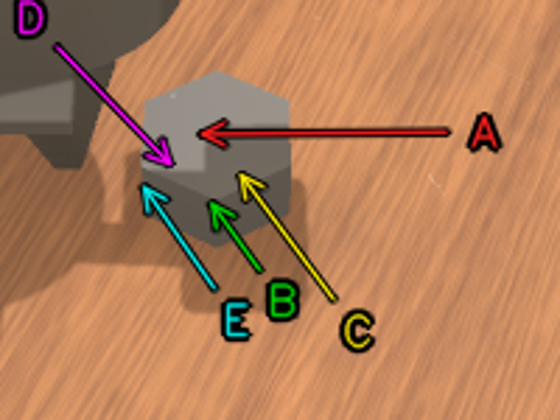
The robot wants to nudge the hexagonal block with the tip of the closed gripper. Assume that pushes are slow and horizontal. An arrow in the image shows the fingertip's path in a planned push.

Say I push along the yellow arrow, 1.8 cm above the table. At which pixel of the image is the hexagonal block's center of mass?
(217, 157)

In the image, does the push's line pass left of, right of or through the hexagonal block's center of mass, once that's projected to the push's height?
Through it

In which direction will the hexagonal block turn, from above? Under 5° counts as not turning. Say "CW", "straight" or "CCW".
straight
